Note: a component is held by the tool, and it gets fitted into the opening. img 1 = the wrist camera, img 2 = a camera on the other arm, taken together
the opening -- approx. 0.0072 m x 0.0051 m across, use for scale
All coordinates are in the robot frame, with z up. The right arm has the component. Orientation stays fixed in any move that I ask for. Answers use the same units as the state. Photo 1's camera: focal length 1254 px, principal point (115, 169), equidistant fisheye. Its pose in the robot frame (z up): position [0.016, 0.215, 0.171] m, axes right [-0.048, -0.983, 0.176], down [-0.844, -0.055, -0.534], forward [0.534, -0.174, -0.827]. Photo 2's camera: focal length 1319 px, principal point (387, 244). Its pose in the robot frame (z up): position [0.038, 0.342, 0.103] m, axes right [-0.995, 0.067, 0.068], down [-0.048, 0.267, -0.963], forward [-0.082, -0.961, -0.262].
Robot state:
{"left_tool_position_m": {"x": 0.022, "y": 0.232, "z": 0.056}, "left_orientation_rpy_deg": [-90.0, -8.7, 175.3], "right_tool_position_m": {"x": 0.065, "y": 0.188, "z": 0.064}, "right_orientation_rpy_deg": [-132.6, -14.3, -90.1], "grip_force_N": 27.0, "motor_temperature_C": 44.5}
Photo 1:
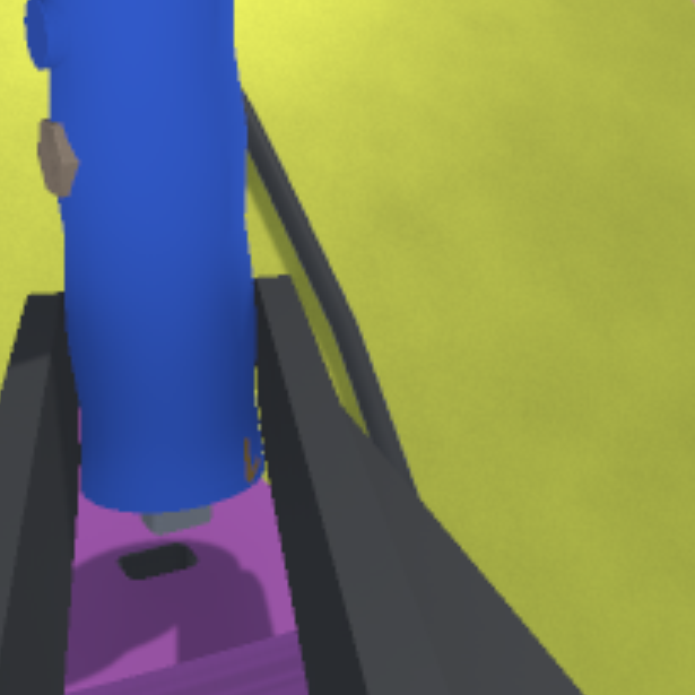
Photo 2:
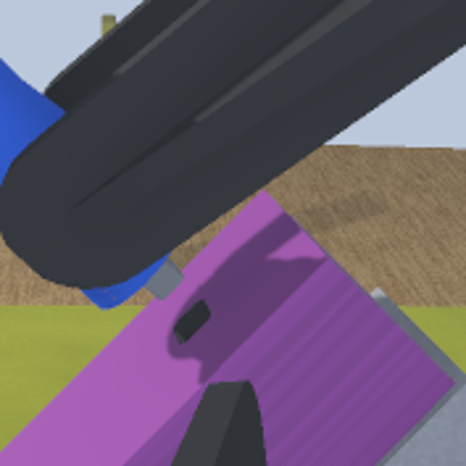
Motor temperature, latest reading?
44.5 C

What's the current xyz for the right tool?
{"x": 0.065, "y": 0.188, "z": 0.064}

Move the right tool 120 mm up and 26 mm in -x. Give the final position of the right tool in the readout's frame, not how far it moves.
{"x": 0.039, "y": 0.188, "z": 0.184}
